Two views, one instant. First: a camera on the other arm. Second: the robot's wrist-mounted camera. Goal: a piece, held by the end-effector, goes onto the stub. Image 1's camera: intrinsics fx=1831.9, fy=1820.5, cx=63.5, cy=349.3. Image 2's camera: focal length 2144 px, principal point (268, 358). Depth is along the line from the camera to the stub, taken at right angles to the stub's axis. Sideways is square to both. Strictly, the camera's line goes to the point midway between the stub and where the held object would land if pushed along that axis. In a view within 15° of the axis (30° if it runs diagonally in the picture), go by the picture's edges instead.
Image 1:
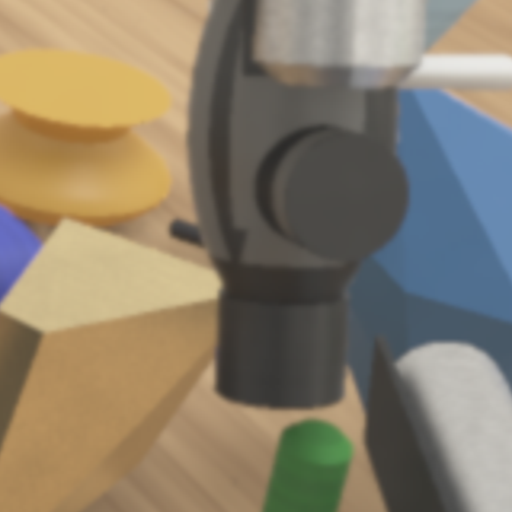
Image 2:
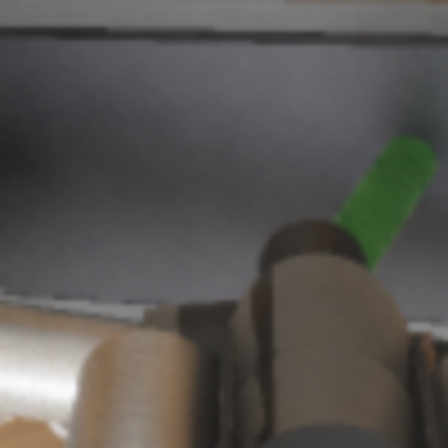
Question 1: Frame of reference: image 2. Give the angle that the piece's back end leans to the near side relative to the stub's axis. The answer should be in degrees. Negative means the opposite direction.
+14.4
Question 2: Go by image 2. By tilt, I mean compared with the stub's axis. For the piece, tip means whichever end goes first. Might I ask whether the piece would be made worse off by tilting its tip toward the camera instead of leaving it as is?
No
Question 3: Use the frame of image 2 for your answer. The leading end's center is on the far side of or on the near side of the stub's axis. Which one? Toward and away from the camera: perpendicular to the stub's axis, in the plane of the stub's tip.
near side
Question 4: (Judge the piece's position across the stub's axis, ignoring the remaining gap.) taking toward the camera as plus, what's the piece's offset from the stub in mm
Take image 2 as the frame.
+3.7 mm
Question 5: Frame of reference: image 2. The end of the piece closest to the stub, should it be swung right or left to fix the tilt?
It should be swung right.
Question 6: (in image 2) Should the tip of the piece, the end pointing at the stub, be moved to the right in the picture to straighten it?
Yes
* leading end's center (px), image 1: (278, 395)
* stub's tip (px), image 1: (319, 431)
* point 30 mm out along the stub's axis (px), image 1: (401, 109)
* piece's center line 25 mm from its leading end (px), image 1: (293, 97)
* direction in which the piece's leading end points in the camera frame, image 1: [-0.02, 0.98, 0.21]
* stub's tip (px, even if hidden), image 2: (320, 293)
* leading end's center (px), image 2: (312, 270)
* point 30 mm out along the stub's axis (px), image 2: (220, 443)
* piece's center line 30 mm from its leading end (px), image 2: (320, 399)
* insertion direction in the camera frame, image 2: [0.32, -0.47, 0.83]
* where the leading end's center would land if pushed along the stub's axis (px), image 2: (322, 257)
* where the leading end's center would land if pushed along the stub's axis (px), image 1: (271, 426)
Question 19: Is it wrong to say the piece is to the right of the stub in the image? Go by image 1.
Yes
